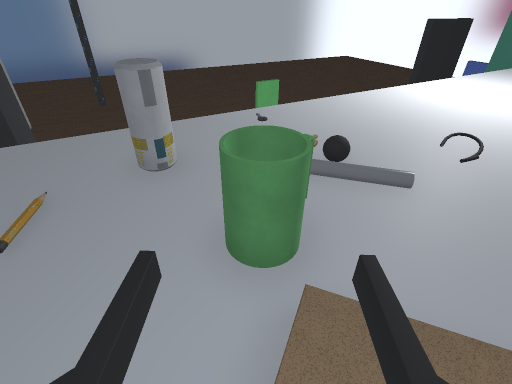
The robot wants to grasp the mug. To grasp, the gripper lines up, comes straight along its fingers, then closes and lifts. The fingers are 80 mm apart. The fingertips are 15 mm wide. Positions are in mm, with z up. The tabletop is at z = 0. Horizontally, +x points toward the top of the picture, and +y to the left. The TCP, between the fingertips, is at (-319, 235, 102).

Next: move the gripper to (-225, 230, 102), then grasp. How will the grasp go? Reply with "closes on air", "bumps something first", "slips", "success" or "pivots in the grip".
slips

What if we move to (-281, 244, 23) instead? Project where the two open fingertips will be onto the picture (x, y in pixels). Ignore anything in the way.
(182, 300) and (301, 302)

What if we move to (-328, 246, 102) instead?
(121, 282) and (332, 286)

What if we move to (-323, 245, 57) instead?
(151, 334) and (316, 337)

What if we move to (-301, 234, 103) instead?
(171, 231) and (346, 234)

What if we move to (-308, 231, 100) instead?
(174, 249) and (355, 253)

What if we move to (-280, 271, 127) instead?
(96, 162) and (265, 165)
